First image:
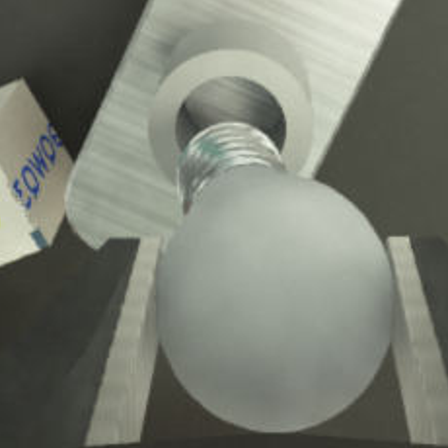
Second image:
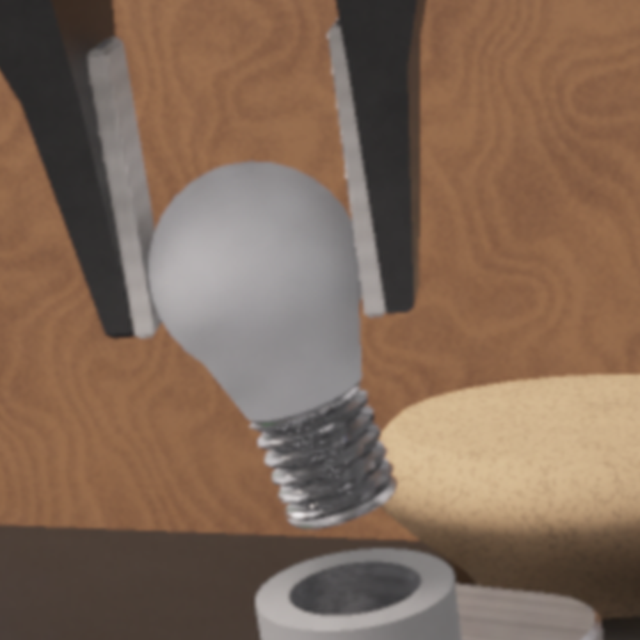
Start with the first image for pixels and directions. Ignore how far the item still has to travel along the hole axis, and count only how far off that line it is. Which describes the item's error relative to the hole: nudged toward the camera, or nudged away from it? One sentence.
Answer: It's nudged away from the camera.

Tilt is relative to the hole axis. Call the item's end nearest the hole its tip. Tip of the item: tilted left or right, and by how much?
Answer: Left by 12.1°
